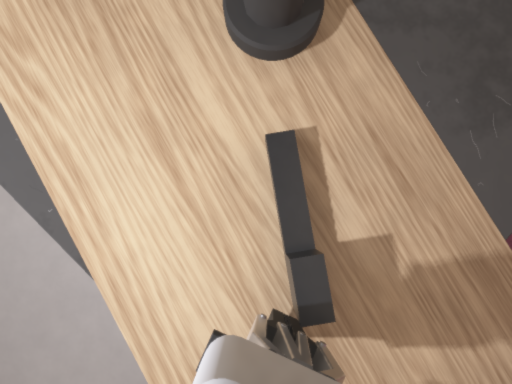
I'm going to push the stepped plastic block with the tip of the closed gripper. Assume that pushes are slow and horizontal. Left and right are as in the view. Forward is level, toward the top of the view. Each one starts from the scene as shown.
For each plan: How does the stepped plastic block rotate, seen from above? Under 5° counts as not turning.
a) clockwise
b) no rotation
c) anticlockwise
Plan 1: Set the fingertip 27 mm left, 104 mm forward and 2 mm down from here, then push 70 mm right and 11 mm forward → a
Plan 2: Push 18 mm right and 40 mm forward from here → c
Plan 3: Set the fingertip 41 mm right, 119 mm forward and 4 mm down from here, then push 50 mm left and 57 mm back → c
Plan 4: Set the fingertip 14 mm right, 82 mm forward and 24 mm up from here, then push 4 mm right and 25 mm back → b
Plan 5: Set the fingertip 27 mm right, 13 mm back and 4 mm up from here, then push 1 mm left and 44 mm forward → b
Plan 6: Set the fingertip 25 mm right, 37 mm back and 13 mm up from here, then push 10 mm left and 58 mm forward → b
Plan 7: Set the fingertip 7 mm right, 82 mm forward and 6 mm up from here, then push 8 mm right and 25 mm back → b
